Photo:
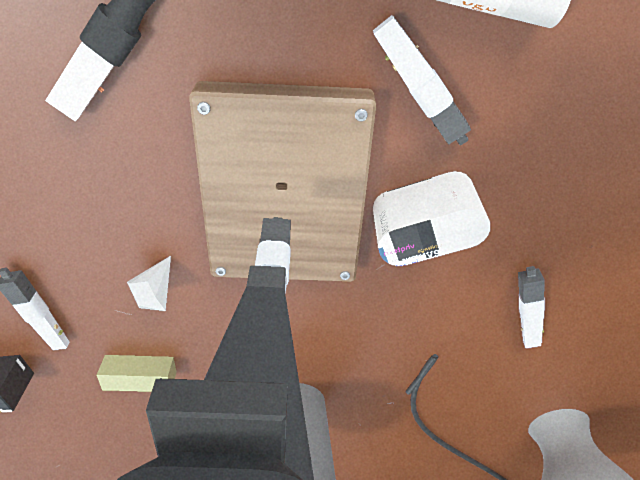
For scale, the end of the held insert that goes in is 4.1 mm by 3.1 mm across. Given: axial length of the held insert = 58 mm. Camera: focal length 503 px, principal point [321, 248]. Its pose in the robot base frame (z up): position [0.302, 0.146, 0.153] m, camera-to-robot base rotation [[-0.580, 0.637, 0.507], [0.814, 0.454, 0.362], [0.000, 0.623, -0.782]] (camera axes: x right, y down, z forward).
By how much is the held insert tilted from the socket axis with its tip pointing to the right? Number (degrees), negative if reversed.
0
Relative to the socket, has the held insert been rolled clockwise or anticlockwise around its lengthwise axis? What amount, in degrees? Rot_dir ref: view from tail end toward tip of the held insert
Can't tell exactly from this view: probably between 7 deg clockwise and 21 deg anticlockwise. I'd look again from closer, or from another side.
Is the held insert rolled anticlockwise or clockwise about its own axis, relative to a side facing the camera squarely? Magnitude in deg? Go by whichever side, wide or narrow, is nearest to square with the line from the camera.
Hard to tell from this view: somewhere between 12 deg clockwise and 16 deg anticlockwise. I'd look again from closer, or from another side.
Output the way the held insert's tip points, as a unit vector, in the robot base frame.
[0.00, 0.00, -1.00]
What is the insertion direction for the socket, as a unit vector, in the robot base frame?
[0.00, 0.00, -1.00]
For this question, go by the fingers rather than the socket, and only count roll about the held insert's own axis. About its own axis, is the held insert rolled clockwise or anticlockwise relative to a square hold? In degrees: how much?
Can't tell exactly from this view: somewhere between 18 deg clockwise and 10 deg anticlockwise. A closer look or another angle would help.
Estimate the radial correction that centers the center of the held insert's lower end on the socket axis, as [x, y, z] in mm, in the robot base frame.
[0.0, 0.0, 0.0]
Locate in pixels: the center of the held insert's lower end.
[277, 220]
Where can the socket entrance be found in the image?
[281, 186]
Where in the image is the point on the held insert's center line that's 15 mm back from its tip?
[275, 244]
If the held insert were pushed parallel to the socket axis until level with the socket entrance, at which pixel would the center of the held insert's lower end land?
[281, 186]
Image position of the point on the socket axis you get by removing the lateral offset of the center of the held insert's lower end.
[277, 220]
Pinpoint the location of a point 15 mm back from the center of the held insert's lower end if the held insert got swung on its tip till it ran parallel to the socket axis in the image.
[275, 244]
